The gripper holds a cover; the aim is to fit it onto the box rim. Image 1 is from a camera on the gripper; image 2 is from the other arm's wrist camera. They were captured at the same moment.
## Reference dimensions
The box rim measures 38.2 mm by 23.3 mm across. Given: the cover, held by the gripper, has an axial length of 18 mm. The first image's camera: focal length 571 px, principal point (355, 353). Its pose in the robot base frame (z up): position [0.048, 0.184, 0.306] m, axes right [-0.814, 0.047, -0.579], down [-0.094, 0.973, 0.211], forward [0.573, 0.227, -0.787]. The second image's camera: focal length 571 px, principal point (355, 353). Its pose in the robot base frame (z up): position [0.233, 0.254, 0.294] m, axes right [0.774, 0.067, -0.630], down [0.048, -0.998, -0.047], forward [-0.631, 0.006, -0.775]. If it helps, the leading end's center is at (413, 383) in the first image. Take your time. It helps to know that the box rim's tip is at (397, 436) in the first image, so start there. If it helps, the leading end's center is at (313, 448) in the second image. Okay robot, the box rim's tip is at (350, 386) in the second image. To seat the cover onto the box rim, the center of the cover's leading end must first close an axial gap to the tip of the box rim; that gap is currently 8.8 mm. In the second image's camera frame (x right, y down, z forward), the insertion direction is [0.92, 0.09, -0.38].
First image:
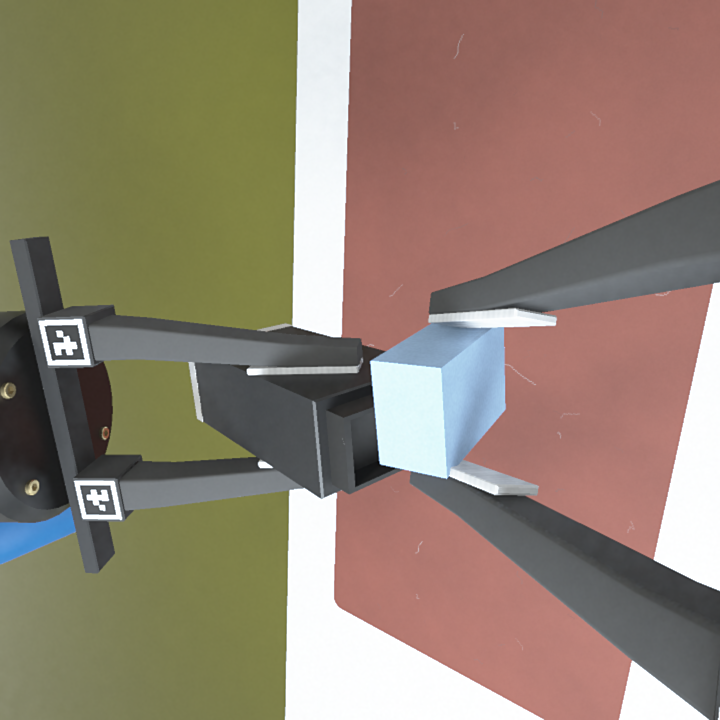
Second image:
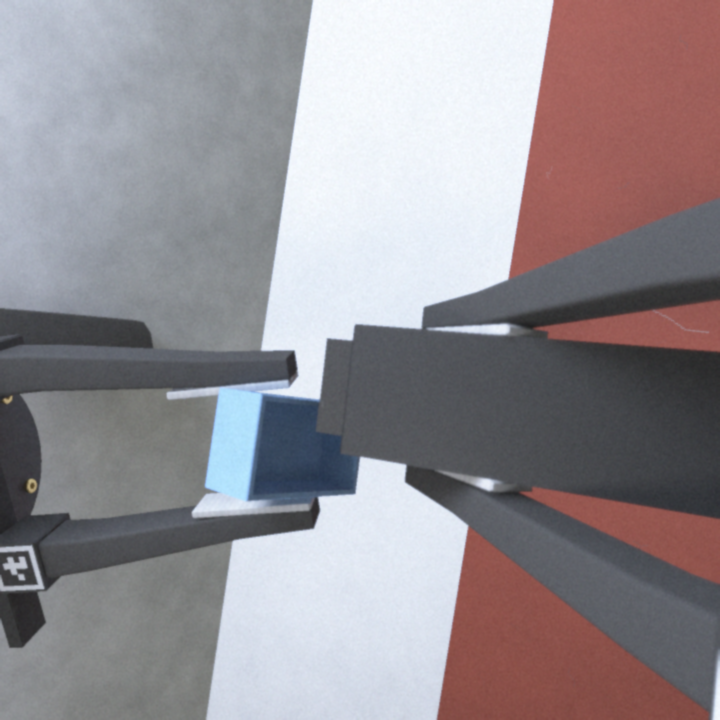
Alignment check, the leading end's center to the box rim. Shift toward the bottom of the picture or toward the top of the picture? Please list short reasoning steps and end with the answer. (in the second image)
Leading end at (313, 448), box rim at (350, 386)
Gap along the axis ≈ 8.8 mm
Pushed straight on, it lands at (341, 453)
Its miss has a component of 68.1 px toward the bottom of the picture
Scale that way ≈ 3.64 px/mm
Offset = 68.1 / 3.64 = 18.7 mm
Answer: Up
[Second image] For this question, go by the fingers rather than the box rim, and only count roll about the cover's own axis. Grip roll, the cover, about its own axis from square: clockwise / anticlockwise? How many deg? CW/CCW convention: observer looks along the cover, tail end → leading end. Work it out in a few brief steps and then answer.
Across its leading end, its midline runs from (306, 497) to (319, 400)
Square in the fingers, that would run from (320, 493) to (305, 402)
So it's rolled about 22° anticlockwise
Answer: Anticlockwise, 22°
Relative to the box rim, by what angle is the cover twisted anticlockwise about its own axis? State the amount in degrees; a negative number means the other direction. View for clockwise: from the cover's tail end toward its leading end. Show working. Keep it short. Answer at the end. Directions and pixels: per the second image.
Across its leading end, its midline runs from (306, 497) to (319, 400)
Matched to the box rim, that would run from (308, 497) to (318, 400)
So it's rolled about 2° anticlockwise
Answer: 2
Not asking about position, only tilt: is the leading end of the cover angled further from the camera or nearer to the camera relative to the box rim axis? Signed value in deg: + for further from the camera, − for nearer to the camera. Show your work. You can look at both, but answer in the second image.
Leading end at (313, 448)
10 mm back along its center line: (289, 443)
If it were straight, that would be at (282, 443)
The difference has a component of 5.5 px further from the camera
At about 1.65 px/mm, that's 5.5 / 1.65 = 3.3 mm
Its tail end leans asin(3.3 / 10) = 19° that way, so its leading end points nearer to the camera
Answer: -19
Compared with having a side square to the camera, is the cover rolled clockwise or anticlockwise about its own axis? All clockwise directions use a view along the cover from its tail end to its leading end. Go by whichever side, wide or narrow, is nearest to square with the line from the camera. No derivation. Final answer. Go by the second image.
Clockwise
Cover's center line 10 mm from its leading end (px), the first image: (447, 388)
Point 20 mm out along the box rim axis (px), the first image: (447, 457)
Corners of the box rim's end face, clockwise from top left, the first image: (343, 417), (441, 382), (443, 451), (349, 494)
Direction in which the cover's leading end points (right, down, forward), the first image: [-0.84, -0.08, 0.53]
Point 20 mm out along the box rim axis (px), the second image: (288, 378)
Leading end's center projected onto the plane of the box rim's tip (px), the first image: (392, 376)
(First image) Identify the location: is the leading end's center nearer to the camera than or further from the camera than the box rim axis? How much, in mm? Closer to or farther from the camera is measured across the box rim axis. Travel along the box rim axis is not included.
Nearer, 10.6 mm
